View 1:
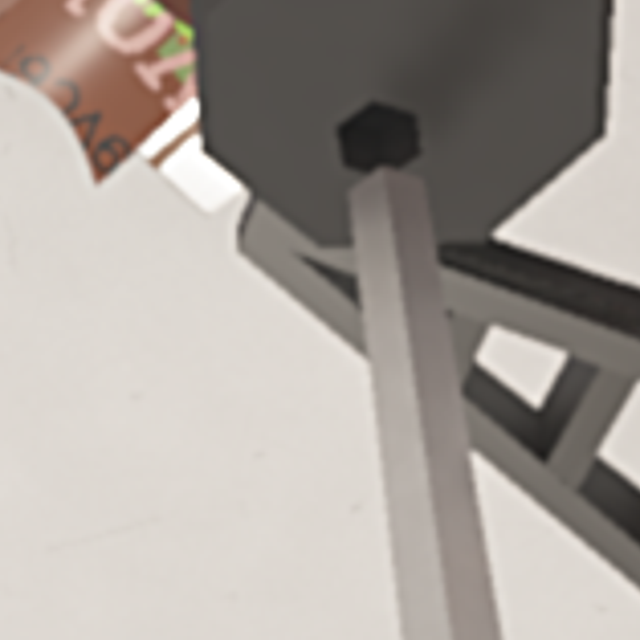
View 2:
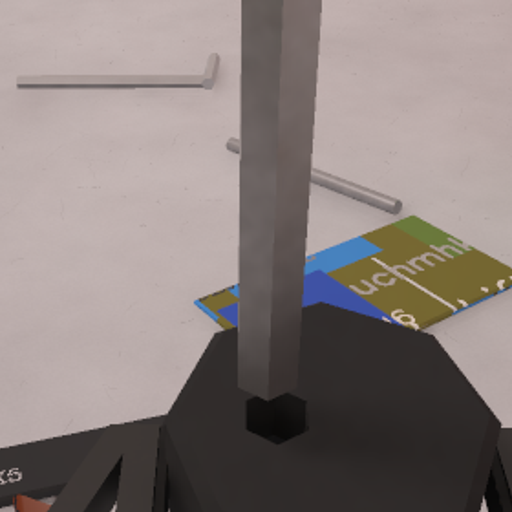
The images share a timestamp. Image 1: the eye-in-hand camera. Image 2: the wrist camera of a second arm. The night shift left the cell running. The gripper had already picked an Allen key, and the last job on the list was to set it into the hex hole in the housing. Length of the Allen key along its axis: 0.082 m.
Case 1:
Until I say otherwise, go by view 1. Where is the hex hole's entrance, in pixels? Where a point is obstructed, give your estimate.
[378, 140]
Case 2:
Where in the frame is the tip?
[388, 200]
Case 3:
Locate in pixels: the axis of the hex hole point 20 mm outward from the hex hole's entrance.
[404, 317]
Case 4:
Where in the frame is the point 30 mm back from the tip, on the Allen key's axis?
[433, 507]
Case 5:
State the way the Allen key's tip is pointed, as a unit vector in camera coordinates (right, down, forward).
[-0.02, -0.55, 0.84]
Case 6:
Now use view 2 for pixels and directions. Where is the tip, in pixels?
[266, 376]
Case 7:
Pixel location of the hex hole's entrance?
[276, 415]
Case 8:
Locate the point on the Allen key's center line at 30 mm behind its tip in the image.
[278, 53]
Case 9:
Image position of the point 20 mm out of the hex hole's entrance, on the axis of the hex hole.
[285, 235]
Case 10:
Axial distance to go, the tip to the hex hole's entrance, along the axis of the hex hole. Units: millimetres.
5.5 mm
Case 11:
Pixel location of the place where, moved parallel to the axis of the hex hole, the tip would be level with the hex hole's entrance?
[265, 421]
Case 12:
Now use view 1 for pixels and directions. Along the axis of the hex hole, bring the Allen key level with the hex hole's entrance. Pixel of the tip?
[381, 155]
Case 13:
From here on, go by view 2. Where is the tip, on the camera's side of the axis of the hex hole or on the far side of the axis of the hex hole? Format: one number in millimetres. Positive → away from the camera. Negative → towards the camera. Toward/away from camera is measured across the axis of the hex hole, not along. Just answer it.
-0.7
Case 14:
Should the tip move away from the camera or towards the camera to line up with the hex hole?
away
